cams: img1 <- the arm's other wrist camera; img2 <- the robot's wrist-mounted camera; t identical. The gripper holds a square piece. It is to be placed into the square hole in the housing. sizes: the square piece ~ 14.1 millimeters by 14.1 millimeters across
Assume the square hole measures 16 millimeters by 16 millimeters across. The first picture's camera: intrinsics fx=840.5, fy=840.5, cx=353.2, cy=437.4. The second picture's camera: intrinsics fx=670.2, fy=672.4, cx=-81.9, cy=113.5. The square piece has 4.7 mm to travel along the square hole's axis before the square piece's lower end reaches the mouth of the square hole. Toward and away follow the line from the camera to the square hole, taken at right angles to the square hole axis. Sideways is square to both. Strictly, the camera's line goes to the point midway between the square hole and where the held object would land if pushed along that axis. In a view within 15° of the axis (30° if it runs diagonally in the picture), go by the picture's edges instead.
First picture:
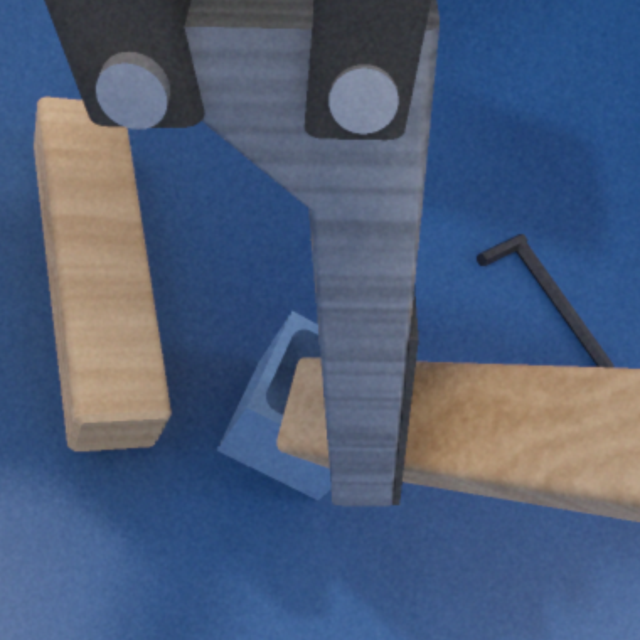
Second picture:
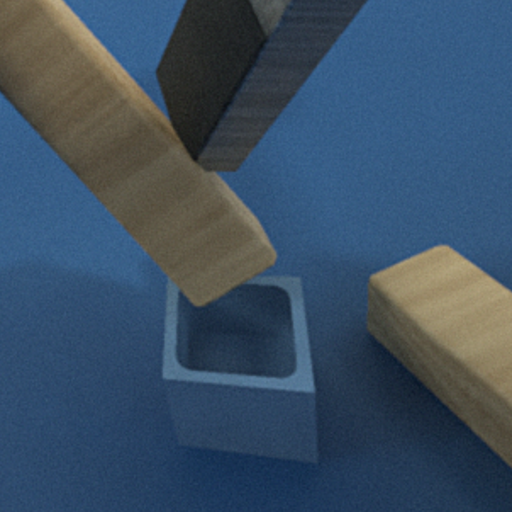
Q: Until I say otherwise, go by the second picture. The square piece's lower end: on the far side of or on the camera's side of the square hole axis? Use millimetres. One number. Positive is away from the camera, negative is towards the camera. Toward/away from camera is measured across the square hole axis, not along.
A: 7.9
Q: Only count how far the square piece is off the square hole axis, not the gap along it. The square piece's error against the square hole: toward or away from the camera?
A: Away
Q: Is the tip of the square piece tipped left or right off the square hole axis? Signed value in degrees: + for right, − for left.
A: 30
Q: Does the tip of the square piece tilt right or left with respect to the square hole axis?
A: Right
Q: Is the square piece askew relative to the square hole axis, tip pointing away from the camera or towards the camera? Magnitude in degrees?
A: Towards, 15 deg
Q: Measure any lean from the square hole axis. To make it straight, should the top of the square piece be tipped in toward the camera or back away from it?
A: It should be tipped 15 degrees in toward the camera.
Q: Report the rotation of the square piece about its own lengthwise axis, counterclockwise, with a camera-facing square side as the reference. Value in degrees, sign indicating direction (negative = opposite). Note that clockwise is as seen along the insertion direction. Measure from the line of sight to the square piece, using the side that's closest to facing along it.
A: -11
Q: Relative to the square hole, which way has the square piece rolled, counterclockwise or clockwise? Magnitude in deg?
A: Counterclockwise, 17 deg
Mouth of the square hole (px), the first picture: (325, 386)
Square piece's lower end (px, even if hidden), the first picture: (317, 415)
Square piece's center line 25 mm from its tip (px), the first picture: (449, 429)
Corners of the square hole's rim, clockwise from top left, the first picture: (298, 323), (384, 370), (353, 451), (261, 403)
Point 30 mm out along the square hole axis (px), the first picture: (407, 290)
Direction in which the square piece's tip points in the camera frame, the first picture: [-0.70, -0.09, 0.71]
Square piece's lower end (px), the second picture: (230, 264)
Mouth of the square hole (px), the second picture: (233, 326)
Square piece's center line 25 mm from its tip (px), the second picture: (124, 147)
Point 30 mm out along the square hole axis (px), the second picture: (211, 181)
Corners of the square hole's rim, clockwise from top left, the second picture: (178, 281), (288, 285), (299, 380), (174, 369)
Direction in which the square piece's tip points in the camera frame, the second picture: [0.68, 0.73, 0.07]
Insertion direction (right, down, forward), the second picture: [0.34, 0.78, 0.53]
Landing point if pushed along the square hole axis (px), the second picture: (232, 284)
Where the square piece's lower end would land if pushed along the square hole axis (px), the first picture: (307, 426)
